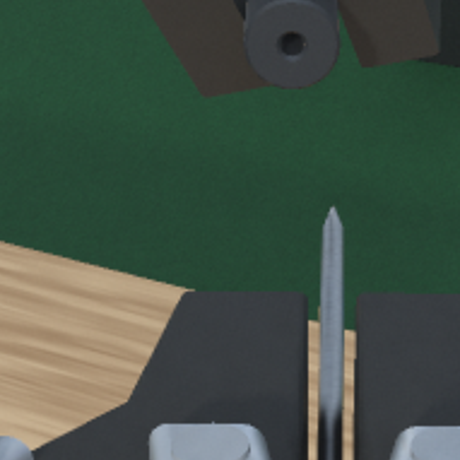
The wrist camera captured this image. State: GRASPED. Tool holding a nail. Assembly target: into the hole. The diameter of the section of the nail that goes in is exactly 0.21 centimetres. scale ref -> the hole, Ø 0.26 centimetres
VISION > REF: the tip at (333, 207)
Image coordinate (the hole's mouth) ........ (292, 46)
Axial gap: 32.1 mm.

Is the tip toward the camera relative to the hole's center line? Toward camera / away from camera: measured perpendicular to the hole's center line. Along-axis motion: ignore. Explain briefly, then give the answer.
Tip at (333, 207), hole at (292, 46)
Gap along the axis ≈ 32.1 mm
Pushed straight in, it lands at (326, 54)
Its miss has a component of 8.6 px away from the camera
Scale that way ≈ 8.78 px/mm
Offset = 8.6 / 8.78 = 1.0 mm
Answer: No
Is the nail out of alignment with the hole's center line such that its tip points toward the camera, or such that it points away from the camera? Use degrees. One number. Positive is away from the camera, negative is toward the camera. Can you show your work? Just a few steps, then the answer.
If it were straight, the nail would be seen about 31° from end-on
It's seen about 44° from end-on
Its tail end leans 44 - 31 = 13° away from the camera, so its tip points toward the camera
Answer: -13
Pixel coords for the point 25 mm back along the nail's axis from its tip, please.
(330, 433)
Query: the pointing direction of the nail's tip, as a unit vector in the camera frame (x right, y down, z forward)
[0.02, -0.80, 0.60]
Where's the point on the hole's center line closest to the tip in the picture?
(291, 198)
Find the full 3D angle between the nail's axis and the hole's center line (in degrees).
14°
